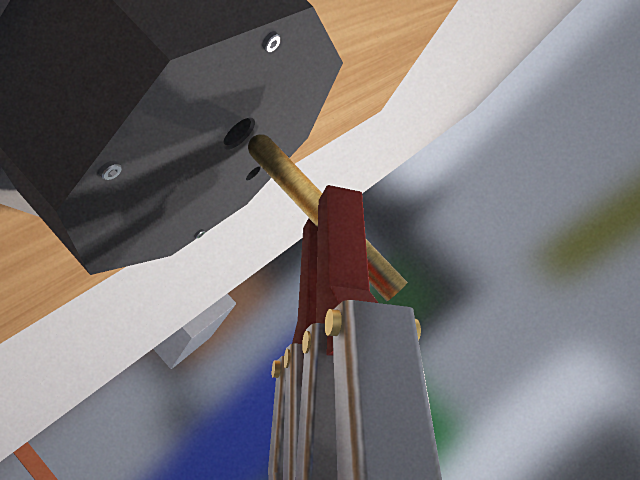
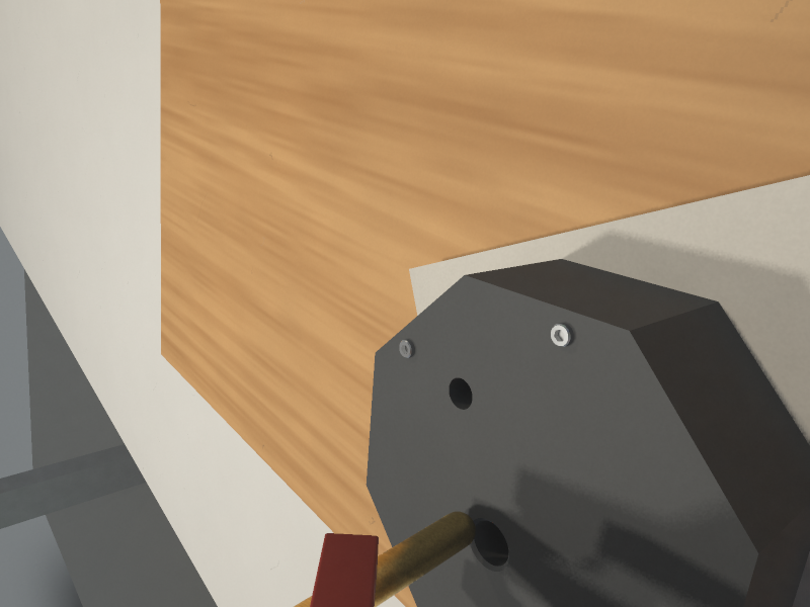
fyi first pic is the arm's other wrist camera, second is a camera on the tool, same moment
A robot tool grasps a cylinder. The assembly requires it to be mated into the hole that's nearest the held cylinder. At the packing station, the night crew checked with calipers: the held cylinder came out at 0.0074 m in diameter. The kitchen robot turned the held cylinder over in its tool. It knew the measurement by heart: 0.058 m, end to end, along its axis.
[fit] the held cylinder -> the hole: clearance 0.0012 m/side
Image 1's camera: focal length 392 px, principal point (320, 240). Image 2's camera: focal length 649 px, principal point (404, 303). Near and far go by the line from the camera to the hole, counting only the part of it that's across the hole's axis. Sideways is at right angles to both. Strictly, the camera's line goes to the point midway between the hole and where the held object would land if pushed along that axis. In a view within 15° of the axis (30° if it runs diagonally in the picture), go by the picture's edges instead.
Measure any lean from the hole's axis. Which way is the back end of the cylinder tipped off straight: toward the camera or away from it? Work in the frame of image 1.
The back end is tipped toward the camera.

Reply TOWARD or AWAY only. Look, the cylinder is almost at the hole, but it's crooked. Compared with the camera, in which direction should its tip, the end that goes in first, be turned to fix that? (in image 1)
TOWARD

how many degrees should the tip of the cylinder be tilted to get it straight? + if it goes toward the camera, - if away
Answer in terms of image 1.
+3°

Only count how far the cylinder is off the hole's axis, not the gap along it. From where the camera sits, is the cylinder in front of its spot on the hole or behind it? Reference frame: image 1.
behind

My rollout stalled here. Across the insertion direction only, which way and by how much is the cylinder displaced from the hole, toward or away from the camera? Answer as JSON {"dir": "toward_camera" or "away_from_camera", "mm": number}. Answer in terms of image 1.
{"dir": "away_from_camera", "mm": 5.3}

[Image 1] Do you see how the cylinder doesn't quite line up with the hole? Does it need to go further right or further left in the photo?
It needs to go further left.

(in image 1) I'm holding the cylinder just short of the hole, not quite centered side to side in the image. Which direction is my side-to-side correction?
Leftward.

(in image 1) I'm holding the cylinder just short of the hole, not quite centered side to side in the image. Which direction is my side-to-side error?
Rightward.
